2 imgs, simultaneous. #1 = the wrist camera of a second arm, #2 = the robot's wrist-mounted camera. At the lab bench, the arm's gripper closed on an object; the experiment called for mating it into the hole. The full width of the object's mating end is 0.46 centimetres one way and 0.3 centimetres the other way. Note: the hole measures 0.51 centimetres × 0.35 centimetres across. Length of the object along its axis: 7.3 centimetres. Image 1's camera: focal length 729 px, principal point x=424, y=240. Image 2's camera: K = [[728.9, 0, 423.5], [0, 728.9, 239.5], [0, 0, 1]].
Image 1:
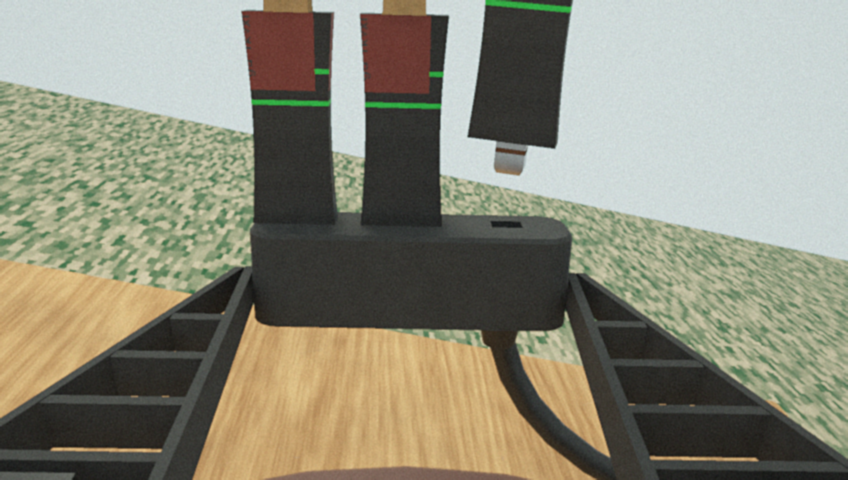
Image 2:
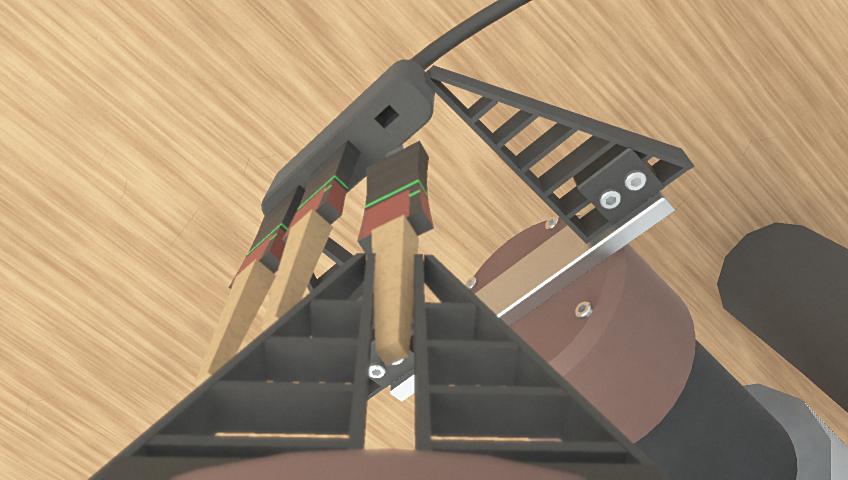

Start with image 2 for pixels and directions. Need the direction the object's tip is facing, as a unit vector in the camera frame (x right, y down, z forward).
[-0.02, -0.49, 0.87]
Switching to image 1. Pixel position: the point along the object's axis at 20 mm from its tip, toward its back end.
x=524, y=40
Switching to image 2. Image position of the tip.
x=397, y=153
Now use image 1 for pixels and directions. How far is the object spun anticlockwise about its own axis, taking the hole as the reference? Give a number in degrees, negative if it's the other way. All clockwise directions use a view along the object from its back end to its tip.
-15
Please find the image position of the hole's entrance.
x=506, y=224
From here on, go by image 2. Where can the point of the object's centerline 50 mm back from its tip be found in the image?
x=394, y=268
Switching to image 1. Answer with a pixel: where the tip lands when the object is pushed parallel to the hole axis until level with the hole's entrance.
x=504, y=235
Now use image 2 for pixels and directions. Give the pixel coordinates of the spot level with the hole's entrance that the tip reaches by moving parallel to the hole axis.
x=400, y=136
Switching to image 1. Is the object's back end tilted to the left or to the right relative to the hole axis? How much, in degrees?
right, 3°
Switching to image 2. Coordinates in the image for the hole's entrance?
x=386, y=116
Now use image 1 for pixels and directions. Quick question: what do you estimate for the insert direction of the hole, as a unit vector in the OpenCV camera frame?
[-0.02, 0.94, 0.34]
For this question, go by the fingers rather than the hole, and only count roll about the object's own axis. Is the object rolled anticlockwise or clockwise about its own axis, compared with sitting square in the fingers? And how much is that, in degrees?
anticlockwise, 30°
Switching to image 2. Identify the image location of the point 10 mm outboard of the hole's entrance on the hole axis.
x=382, y=132
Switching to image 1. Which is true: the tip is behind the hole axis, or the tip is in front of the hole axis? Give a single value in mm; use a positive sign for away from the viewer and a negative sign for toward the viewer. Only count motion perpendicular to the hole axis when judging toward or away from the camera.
-5.9
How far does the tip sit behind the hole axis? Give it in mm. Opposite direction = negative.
-5.9
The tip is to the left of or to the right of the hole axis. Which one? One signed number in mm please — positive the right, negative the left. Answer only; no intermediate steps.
-0.2
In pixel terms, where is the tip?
x=508, y=172
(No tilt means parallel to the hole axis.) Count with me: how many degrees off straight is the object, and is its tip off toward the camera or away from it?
2 degrees, away from the camera.
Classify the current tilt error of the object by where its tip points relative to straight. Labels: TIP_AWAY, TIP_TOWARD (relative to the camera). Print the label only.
TIP_AWAY
